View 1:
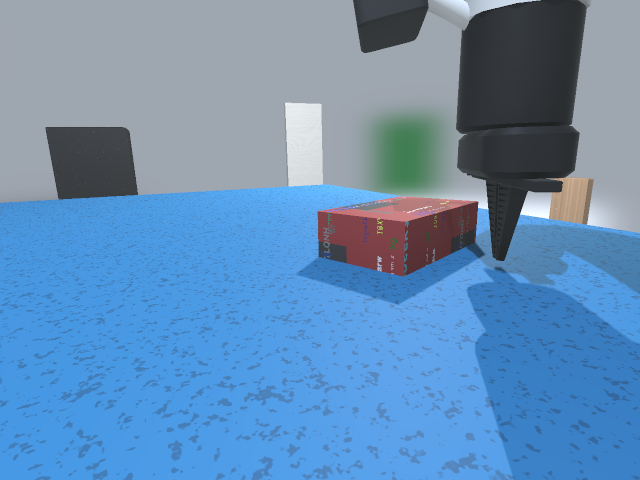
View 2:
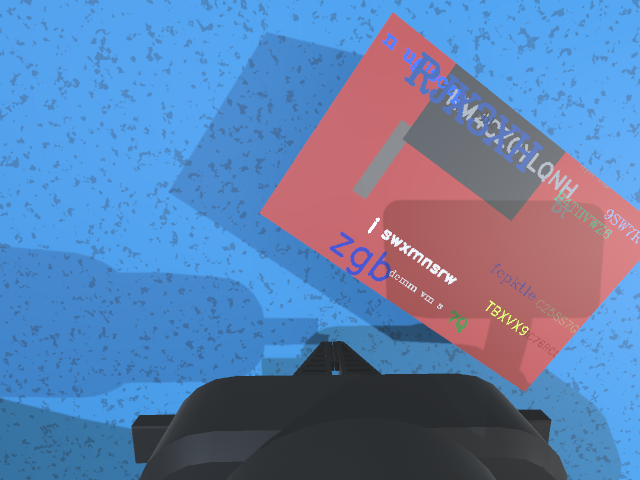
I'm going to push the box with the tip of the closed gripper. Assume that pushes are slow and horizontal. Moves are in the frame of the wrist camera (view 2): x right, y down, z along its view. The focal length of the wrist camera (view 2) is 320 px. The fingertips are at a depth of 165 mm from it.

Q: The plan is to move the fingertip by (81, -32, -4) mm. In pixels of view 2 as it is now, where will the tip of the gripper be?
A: (494, 284)

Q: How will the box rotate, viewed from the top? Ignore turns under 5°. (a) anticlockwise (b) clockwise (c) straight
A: a

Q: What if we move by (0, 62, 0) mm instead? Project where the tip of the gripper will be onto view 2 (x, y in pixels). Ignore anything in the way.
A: (332, 466)
